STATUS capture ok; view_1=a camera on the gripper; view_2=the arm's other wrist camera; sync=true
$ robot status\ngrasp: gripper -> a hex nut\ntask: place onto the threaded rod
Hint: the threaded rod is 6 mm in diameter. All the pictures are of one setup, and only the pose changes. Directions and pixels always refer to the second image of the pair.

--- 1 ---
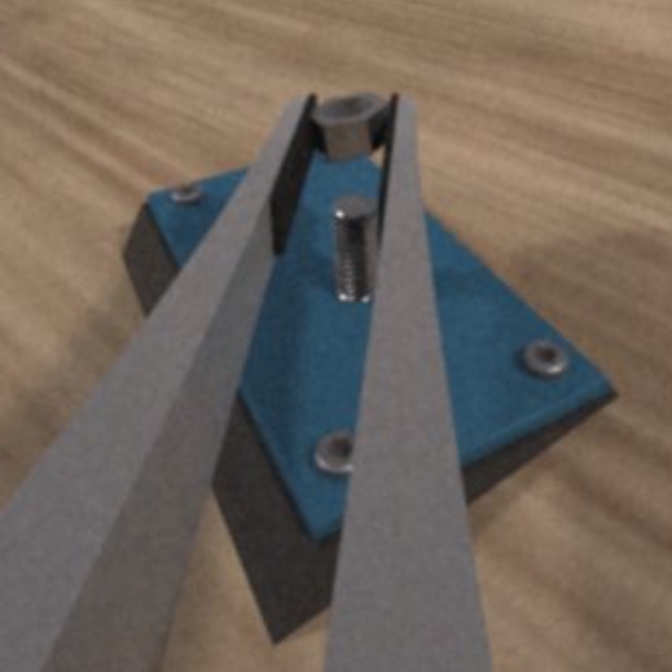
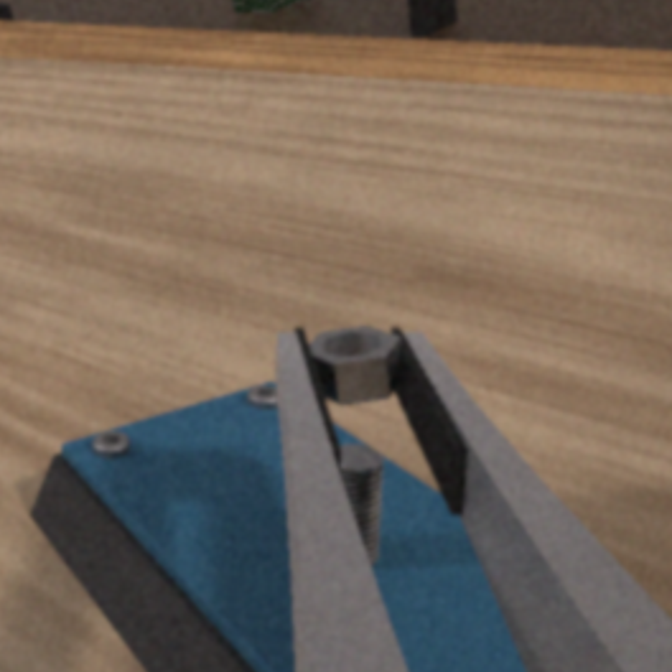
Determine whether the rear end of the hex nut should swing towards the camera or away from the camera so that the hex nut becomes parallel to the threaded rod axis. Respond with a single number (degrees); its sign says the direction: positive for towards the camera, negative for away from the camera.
1
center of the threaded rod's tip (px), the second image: [357, 456]

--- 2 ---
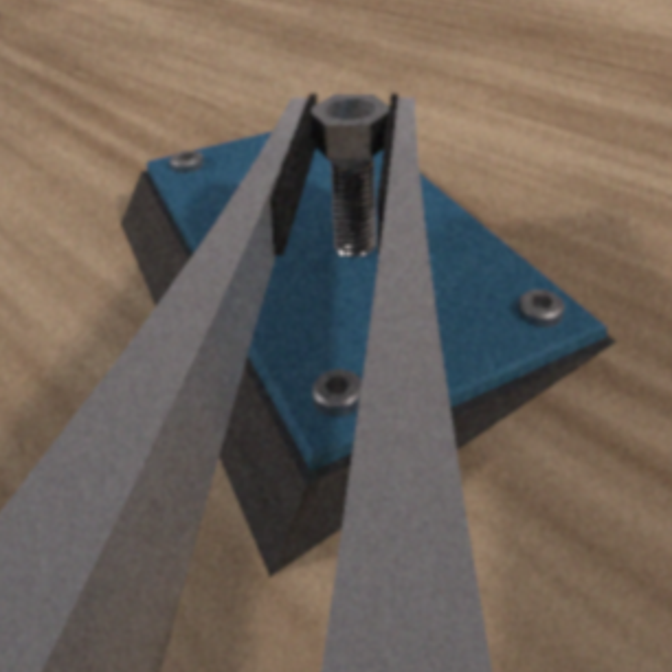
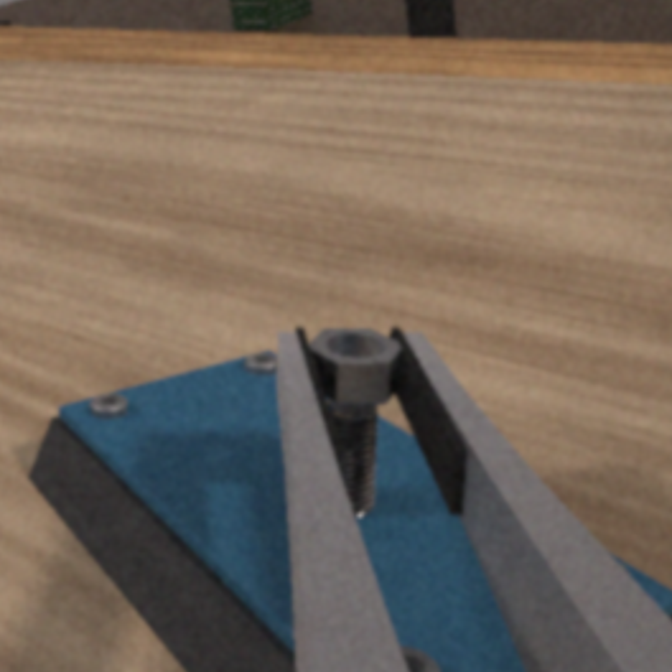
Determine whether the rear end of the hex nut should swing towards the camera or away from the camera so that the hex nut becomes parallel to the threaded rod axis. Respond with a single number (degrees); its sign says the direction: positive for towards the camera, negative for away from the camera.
0
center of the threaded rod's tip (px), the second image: [352, 403]

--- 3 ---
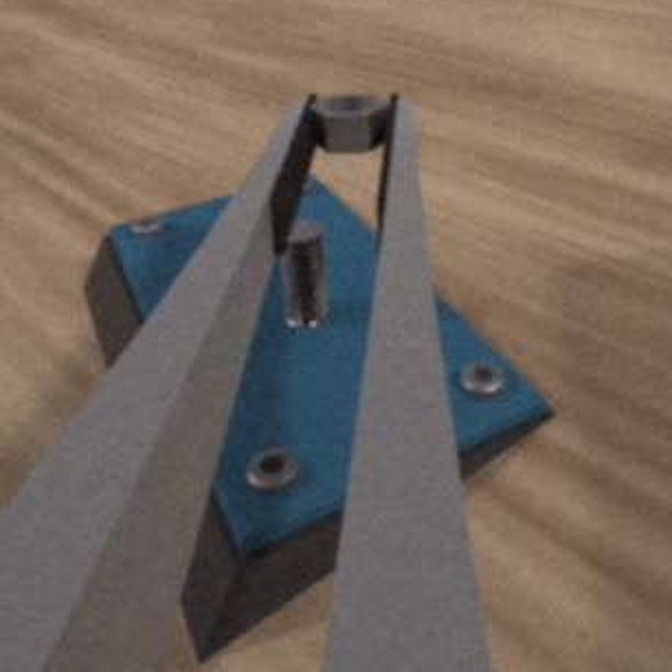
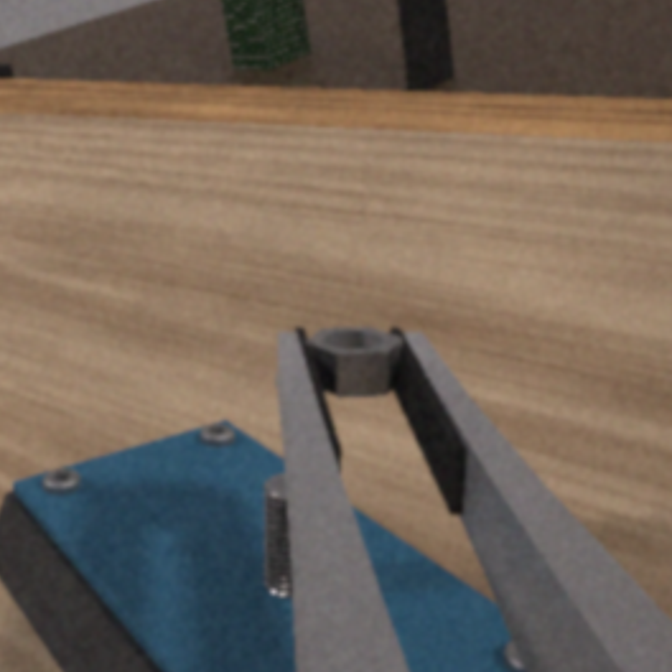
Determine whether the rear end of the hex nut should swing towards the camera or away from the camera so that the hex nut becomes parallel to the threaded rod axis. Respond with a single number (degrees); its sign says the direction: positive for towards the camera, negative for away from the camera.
3
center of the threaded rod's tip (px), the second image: [289, 485]

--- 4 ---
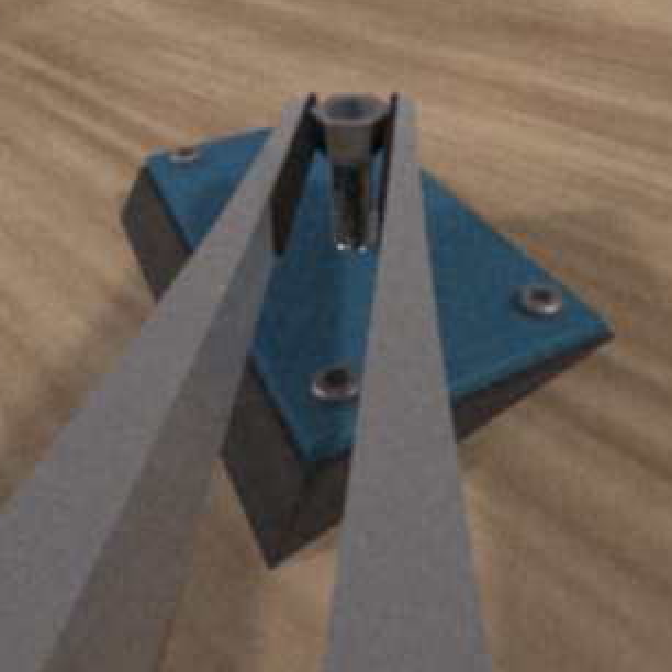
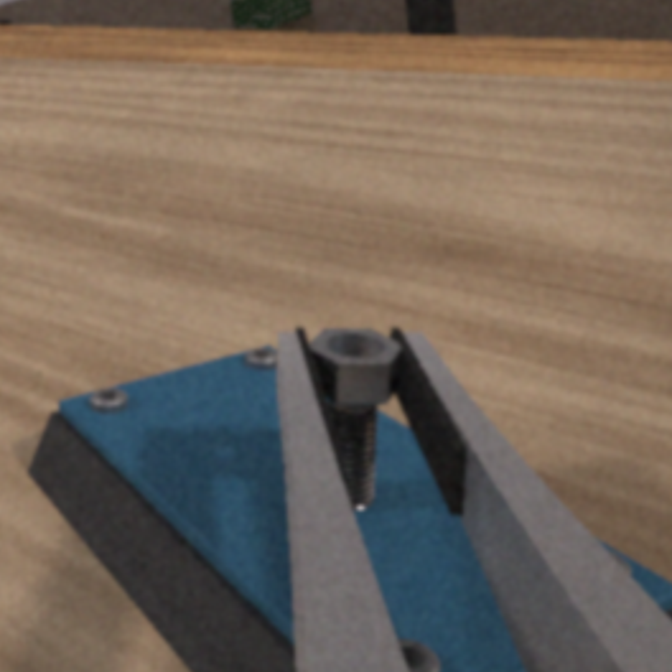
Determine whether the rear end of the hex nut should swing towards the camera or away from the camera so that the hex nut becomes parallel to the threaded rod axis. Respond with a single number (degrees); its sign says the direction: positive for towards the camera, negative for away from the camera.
0
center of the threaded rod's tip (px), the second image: [352, 397]
